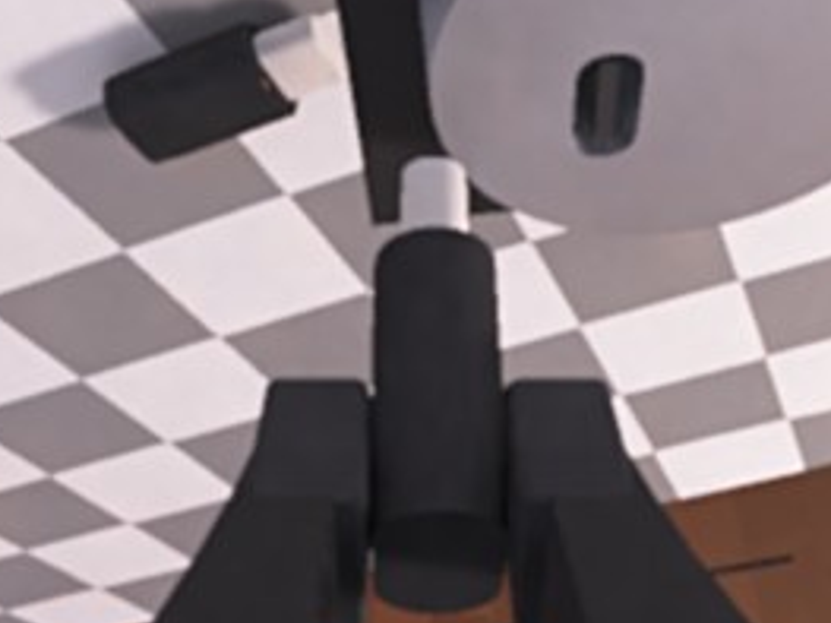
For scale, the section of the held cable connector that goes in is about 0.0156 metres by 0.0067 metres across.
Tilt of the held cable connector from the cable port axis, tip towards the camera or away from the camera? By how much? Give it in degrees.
5° away
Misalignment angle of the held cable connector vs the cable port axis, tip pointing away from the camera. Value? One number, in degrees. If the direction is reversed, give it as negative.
+5
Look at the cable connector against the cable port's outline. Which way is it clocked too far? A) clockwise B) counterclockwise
A
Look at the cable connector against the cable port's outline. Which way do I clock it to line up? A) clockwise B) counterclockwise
B
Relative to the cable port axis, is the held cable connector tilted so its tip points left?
no
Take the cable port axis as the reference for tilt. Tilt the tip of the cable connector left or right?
Left
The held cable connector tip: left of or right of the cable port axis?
left
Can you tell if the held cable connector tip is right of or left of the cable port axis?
left
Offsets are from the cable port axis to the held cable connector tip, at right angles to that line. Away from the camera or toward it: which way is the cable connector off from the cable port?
away
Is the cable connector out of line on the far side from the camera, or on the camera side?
On the far side from the camera, 3 mm.
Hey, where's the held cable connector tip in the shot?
x=432, y=206
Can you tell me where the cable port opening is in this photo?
x=607, y=108
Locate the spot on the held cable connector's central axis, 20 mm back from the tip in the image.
x=435, y=353
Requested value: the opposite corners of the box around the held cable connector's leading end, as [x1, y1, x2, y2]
[402, 155, 464, 252]
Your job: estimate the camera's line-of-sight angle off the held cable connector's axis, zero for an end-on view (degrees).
47
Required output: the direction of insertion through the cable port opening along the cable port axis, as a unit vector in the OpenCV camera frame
[-0.07, -0.85, 0.53]
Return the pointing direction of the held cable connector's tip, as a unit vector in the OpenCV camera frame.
[0.00, -0.81, 0.59]
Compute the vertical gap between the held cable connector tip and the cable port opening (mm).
7
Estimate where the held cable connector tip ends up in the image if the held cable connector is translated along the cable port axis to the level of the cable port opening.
x=427, y=155
